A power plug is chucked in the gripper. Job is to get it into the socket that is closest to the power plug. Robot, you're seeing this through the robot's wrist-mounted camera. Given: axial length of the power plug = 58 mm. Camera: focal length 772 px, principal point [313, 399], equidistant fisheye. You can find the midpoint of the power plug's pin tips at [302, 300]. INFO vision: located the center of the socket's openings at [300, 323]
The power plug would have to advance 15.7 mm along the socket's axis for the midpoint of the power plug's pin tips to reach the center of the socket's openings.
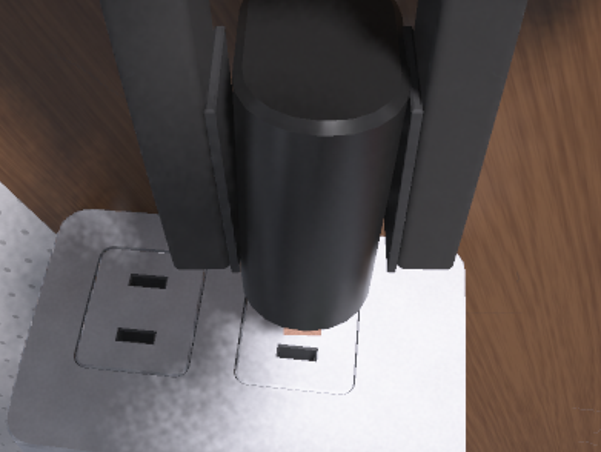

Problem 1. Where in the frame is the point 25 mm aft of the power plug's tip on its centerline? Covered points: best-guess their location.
[308, 211]
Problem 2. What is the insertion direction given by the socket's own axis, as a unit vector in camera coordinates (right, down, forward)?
[-0.07, 0.41, 0.91]
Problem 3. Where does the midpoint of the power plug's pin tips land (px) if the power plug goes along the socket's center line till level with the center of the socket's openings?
[298, 344]
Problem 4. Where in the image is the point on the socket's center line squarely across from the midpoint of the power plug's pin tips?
[304, 279]
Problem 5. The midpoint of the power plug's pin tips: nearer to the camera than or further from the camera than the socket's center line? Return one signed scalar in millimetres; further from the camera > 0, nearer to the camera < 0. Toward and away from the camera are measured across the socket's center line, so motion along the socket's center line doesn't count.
-4.5
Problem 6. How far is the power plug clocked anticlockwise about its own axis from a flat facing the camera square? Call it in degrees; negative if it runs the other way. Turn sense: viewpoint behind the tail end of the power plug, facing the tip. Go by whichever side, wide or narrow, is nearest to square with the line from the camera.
3
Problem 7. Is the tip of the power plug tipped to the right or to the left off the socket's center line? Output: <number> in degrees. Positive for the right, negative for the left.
1
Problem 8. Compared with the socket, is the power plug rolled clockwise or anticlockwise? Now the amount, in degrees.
anticlockwise, 5 degrees
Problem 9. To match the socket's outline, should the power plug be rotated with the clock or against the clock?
with
